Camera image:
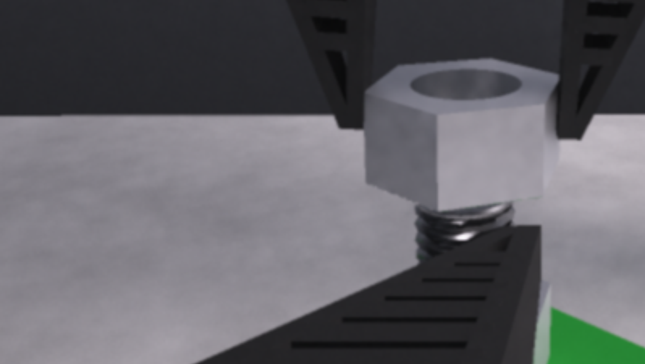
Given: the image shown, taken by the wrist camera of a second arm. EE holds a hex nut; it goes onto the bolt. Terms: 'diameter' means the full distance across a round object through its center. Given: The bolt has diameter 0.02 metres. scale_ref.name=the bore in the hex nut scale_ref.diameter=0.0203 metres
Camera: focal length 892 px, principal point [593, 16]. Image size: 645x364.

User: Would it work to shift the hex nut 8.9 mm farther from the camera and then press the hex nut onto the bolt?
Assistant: Yes. It's already straight, so go ahead.
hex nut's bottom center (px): [466, 171]
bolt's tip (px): [465, 193]
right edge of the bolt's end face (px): [511, 191]
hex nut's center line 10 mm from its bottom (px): [466, 120]
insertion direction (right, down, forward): [-0.03, 0.98, 0.21]
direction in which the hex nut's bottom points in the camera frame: [-0.03, 0.98, 0.21]
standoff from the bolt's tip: 8.0 mm
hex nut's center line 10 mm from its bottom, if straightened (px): [466, 120]
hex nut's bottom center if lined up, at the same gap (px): [465, 154]
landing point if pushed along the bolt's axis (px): [466, 212]
